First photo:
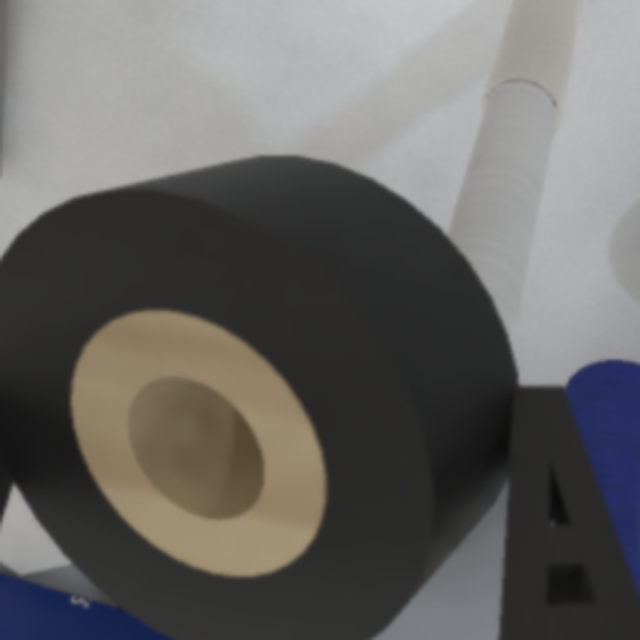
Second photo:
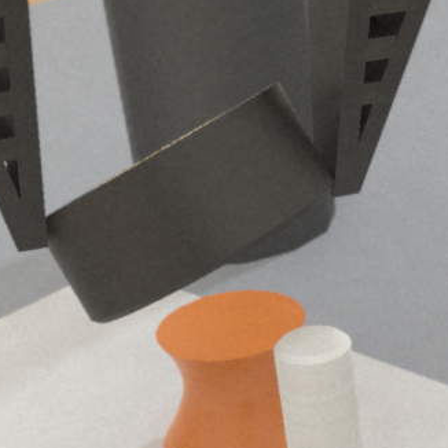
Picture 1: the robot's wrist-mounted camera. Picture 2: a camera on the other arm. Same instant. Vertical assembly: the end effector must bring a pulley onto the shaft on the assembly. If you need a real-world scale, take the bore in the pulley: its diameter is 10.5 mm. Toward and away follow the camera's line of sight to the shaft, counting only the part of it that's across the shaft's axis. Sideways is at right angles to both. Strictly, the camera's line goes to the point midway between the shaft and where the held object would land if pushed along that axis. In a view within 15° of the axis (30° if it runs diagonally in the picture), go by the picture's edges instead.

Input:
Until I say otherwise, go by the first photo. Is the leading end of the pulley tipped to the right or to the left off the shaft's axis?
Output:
right

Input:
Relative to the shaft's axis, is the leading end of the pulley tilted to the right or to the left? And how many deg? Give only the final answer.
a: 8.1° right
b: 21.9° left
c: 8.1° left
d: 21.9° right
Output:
d

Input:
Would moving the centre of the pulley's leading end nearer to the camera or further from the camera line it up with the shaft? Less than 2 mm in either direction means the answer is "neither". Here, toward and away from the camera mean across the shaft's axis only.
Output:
further

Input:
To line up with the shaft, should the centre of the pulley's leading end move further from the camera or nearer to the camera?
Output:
further

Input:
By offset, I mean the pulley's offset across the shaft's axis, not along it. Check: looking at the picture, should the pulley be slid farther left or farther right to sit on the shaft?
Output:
Farther right

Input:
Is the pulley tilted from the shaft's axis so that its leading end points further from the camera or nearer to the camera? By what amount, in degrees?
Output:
16.3° further
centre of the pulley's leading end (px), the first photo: (324, 372)
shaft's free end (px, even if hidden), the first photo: (453, 386)
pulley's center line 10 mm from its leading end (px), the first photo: (241, 422)
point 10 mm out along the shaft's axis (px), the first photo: (433, 468)
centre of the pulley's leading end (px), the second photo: (214, 255)
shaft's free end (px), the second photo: (311, 340)
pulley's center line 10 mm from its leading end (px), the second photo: (174, 185)
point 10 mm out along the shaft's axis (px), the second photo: (301, 266)
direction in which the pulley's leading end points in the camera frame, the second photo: [0.49, 0.85, 0.17]
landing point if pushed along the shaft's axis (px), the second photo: (225, 322)
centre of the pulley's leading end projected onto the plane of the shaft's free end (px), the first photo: (354, 295)

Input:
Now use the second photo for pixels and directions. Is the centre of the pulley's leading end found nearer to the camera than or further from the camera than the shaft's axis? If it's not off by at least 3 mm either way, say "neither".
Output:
further
